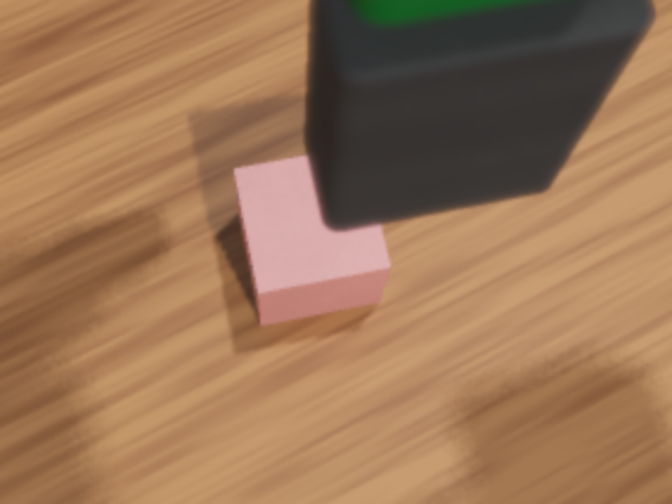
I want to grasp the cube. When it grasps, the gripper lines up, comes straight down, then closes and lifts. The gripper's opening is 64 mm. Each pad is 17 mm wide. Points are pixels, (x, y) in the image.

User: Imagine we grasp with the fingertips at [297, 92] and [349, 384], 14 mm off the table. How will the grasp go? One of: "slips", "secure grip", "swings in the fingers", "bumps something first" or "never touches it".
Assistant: secure grip
